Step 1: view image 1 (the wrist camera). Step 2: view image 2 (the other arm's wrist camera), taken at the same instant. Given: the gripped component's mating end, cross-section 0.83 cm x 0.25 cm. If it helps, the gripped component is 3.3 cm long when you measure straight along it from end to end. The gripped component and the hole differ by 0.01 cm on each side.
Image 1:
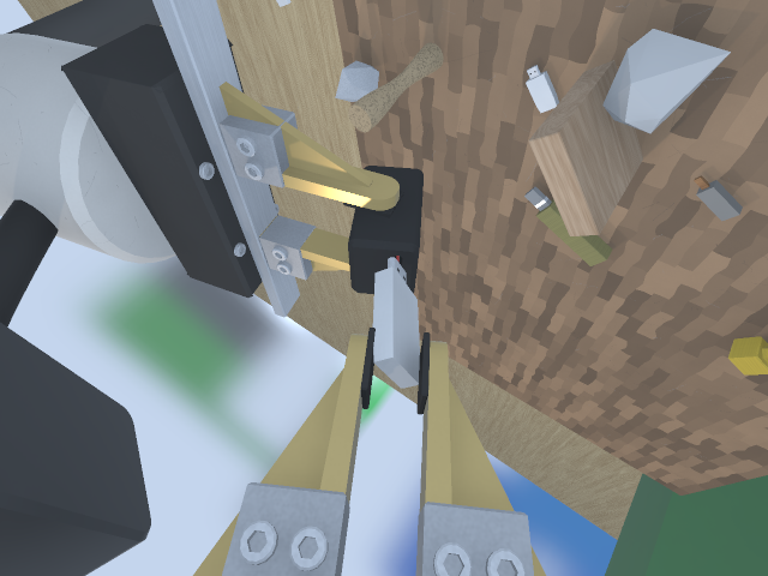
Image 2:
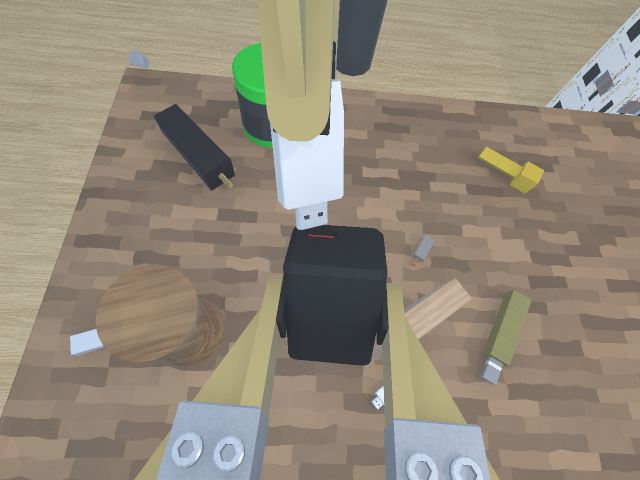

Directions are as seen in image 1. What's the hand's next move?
Tilt the gripped component's tail end 4.4° left and 3.4° away from the camera, pivoting on its tip. Twist it 29.0° clockwise, as seen from its tail end. Move the gripped component 2 mm away from the camera. Then guide it straight in.
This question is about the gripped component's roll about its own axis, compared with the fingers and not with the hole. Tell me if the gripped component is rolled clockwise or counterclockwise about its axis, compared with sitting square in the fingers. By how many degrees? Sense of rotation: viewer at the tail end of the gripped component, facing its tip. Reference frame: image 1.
29.1° counterclockwise
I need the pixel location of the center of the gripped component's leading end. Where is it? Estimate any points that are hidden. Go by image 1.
(397, 266)
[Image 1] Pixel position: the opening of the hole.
(397, 265)
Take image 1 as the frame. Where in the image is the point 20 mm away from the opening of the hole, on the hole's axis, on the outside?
(391, 326)
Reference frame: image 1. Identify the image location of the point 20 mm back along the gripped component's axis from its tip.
(397, 326)
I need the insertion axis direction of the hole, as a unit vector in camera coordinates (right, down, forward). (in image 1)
[0.10, -0.79, 0.60]
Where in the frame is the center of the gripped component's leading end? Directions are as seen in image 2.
(312, 225)
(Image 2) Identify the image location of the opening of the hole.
(321, 233)
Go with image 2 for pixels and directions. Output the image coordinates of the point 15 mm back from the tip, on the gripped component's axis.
(309, 167)
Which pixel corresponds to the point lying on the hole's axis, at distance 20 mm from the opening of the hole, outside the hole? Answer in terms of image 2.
(323, 159)
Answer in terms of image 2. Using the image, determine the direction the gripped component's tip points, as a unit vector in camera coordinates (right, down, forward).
[0.03, 0.85, 0.53]
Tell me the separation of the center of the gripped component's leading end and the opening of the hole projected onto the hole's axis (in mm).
2
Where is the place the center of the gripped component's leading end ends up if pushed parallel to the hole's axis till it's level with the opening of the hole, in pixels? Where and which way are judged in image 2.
(312, 232)
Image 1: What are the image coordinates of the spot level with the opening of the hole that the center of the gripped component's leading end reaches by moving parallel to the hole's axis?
(397, 260)
